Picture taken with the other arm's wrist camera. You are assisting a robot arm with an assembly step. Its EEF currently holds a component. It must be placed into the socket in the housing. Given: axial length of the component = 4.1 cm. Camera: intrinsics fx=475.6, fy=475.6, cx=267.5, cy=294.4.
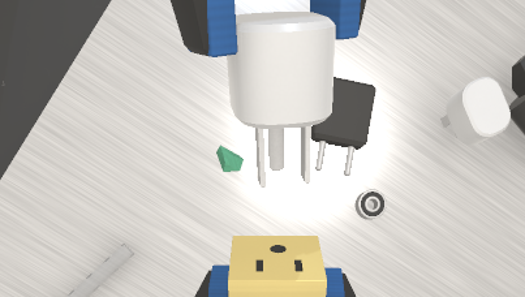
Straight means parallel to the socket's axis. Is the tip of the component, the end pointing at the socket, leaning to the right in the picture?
Yes
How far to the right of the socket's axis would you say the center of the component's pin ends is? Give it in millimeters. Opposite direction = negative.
0.0
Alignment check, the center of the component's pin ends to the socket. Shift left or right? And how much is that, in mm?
0.0 mm
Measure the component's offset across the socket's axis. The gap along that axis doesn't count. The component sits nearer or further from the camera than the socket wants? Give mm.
Nearer, 2.0 mm.
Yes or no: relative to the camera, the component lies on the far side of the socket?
No
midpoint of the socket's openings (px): [278, 257]
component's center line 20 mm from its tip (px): [278, 104]
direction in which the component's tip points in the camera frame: [0.03, 0.82, 0.57]
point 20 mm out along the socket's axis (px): [279, 201]
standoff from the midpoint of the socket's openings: 29.2 mm
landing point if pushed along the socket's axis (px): [278, 260]
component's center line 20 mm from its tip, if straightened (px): [281, 104]
